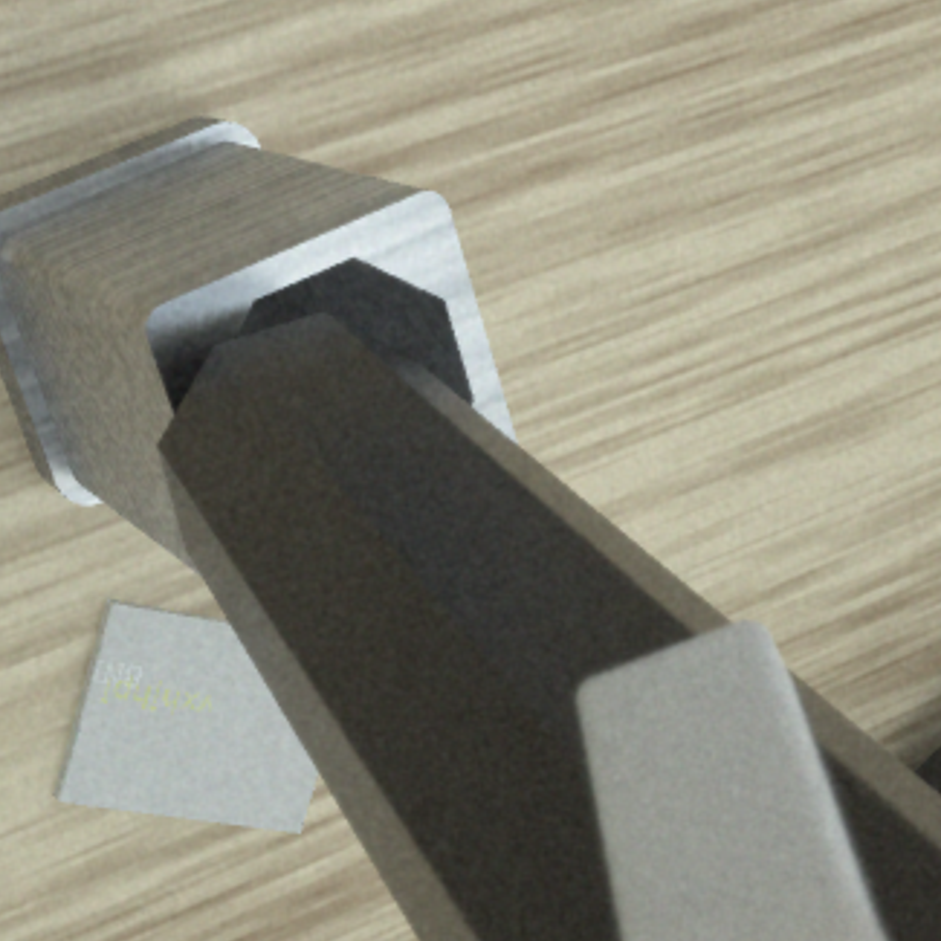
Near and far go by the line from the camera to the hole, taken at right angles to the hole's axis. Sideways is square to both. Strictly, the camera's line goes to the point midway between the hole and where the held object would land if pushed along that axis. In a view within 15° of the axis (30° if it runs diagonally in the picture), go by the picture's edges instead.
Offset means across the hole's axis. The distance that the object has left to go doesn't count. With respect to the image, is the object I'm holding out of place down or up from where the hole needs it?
down

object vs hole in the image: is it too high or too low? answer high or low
low

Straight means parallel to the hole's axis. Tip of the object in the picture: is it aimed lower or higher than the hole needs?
higher

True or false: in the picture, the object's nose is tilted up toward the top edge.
True

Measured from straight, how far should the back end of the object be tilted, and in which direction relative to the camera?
7°, away from the camera

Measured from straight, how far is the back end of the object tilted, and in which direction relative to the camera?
7°, toward the camera

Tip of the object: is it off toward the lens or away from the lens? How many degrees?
Away from the lens, 7°

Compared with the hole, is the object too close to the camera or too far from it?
Too close
